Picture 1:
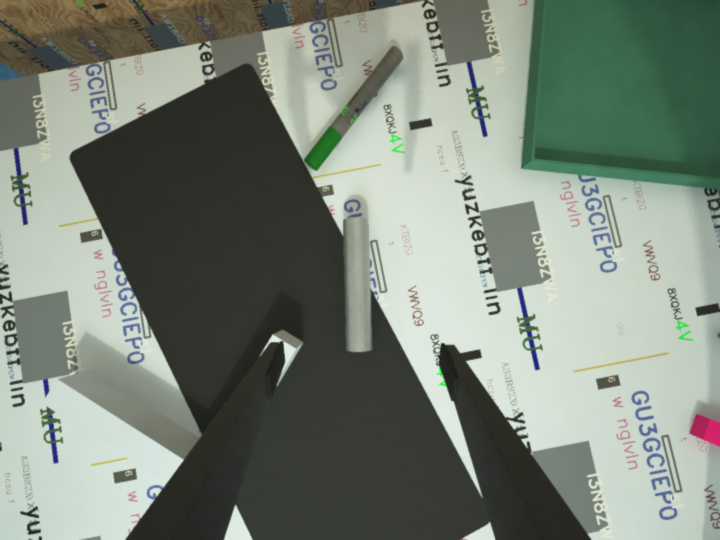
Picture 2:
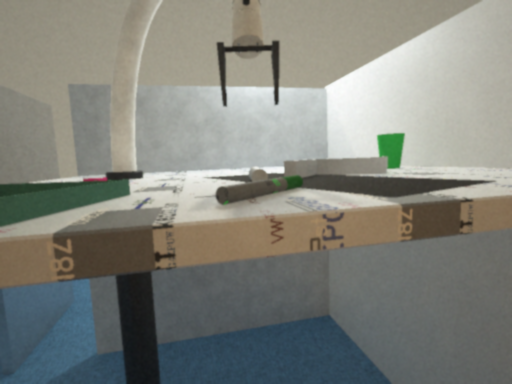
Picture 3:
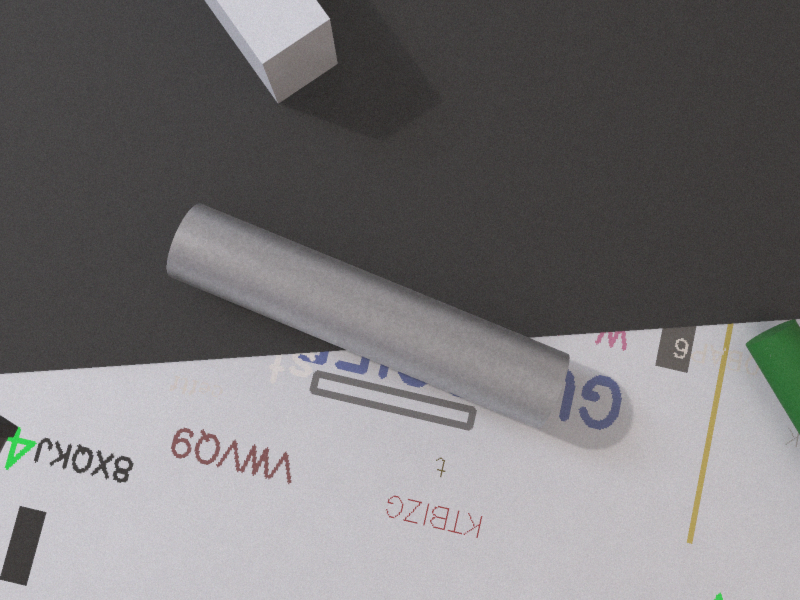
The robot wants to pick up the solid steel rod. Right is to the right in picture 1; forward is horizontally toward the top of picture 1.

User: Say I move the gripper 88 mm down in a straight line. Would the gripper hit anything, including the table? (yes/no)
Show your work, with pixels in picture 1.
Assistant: Path of the gripper's tip: (361, 352) to (362, 330)
Height above the table: 133 mm to 45 mm
Nothing is in the way.
Answer: no
